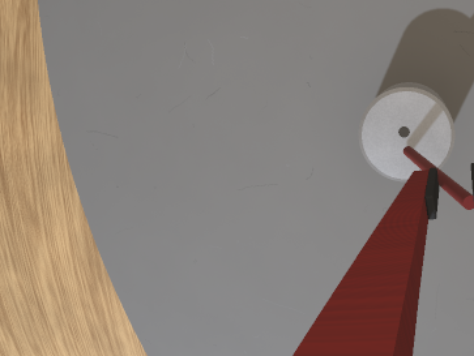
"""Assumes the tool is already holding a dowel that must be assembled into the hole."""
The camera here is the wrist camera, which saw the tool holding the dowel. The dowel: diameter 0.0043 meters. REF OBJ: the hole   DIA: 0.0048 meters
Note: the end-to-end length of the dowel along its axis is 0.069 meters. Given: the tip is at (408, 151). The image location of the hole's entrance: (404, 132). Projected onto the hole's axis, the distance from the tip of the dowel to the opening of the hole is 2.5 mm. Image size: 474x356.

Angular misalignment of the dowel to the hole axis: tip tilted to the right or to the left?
Left
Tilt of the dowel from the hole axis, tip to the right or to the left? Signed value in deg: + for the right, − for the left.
-16.1
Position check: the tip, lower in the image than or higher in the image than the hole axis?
Lower
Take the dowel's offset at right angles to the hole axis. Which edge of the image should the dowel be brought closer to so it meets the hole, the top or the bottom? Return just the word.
top
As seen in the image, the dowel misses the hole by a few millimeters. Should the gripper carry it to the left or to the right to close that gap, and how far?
To the left, 2 mm
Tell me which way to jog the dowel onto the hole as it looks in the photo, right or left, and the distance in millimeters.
Left, 2 millimeters
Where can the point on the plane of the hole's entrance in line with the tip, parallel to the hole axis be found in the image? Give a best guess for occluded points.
(408, 149)
